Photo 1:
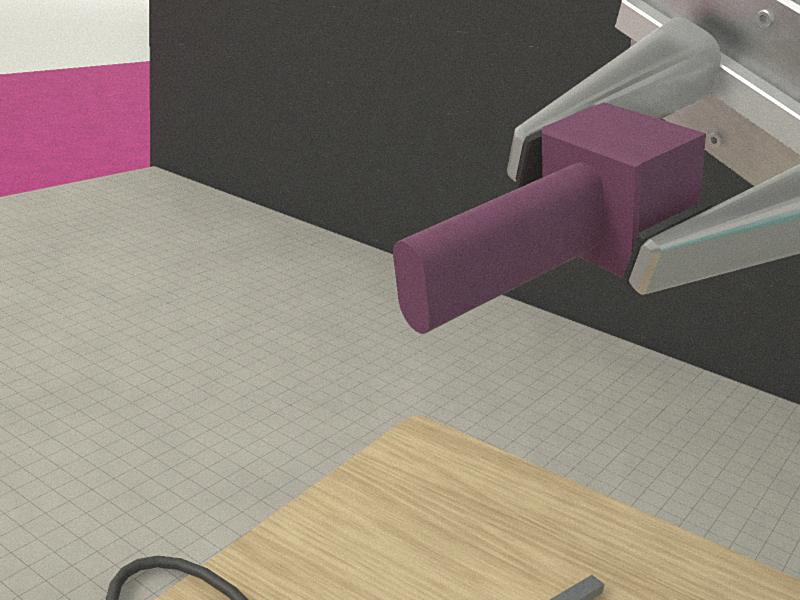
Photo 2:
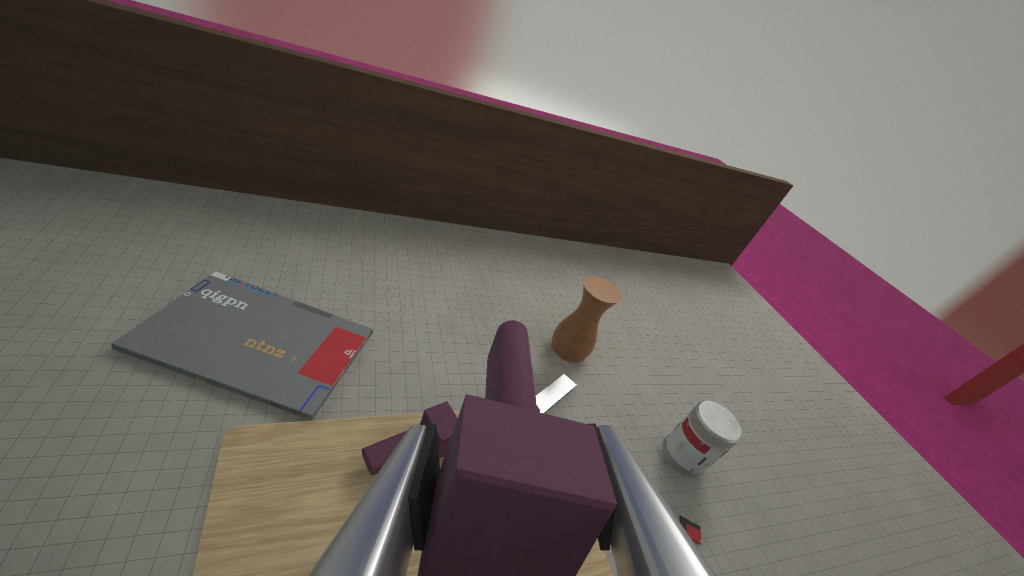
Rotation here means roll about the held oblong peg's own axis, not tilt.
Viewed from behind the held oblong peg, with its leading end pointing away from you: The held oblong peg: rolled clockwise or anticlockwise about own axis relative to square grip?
clockwise
